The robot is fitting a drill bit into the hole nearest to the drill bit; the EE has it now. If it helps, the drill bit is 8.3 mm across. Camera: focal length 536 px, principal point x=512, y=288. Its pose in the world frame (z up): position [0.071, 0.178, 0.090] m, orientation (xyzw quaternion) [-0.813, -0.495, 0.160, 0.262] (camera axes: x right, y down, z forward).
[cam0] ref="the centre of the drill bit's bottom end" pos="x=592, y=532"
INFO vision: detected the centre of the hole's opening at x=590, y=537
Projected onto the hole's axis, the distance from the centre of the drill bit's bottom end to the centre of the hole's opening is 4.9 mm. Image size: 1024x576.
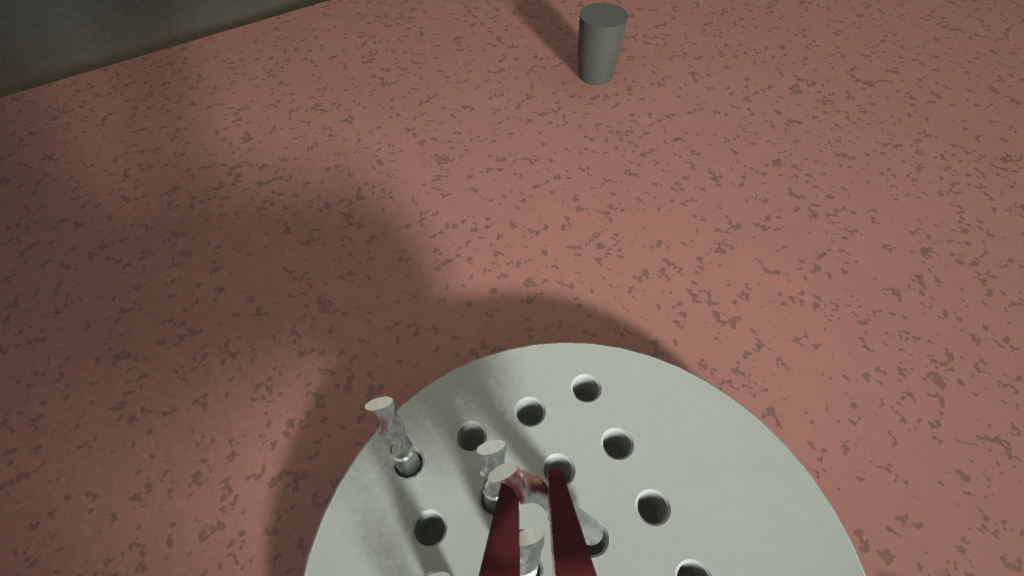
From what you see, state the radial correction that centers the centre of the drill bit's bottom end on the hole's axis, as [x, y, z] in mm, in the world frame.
[0.7, -0.2, 0.0]
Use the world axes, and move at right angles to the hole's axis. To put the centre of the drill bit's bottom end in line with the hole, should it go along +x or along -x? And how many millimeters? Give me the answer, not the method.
+x, 0.7 mm
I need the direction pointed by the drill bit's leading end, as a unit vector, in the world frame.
[0.19, 0.36, -0.91]
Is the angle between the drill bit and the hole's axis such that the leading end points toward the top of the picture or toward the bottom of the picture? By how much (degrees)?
0 degrees
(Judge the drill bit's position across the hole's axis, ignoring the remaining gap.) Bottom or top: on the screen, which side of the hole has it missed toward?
top
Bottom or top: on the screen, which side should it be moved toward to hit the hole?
bottom
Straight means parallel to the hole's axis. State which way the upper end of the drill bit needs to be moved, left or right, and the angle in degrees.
Right, 24 degrees
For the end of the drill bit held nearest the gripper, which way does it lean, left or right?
left
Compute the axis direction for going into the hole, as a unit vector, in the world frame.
[0.00, 0.00, -1.00]
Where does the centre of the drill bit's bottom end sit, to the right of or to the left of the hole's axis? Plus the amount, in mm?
left, 0.1 mm
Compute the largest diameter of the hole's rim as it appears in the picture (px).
34 px
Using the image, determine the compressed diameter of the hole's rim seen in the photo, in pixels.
30 px
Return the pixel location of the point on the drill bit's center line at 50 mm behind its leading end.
x=536, y=494
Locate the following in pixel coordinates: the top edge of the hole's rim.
x=589, y=521
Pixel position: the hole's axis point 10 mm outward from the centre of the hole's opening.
x=594, y=531
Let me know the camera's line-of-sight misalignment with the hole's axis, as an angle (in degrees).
13 degrees
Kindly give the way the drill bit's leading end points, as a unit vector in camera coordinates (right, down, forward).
[0.41, 0.54, 0.74]
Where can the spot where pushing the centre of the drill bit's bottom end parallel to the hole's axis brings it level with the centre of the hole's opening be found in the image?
x=590, y=535
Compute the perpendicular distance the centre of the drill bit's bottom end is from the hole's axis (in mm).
0.7 mm
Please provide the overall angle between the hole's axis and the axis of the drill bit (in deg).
24 degrees
